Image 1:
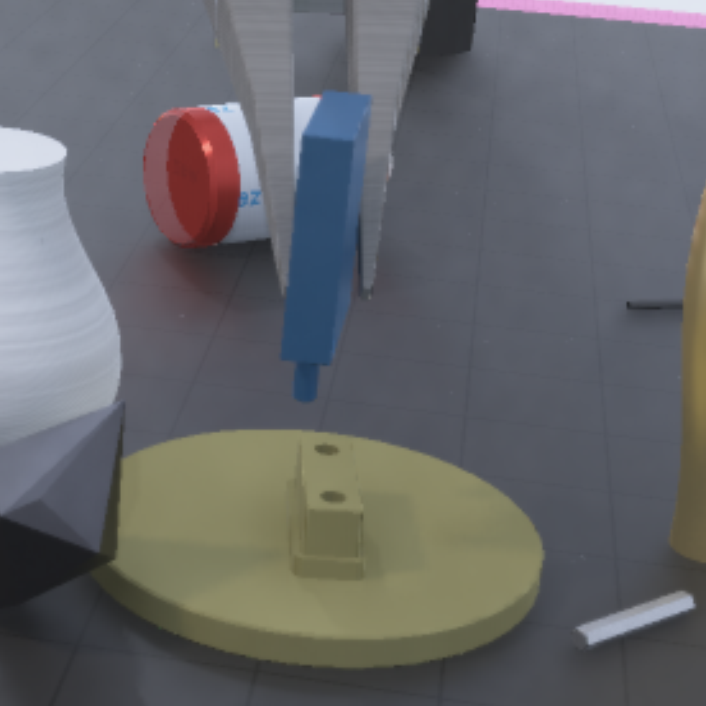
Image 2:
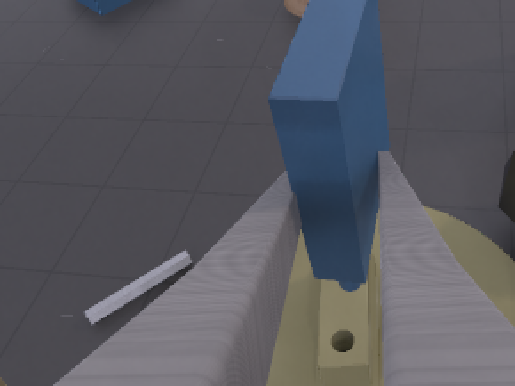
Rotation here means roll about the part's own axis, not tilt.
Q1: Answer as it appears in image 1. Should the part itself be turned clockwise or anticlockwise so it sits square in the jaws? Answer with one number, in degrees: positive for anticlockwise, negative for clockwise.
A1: +10
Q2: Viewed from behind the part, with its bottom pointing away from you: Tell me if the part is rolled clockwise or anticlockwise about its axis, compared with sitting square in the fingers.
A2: Clockwise
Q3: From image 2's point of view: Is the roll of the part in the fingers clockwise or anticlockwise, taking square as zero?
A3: Clockwise
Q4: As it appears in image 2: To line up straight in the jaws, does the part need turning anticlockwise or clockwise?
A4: Anticlockwise
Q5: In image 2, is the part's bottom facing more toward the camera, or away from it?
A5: Away
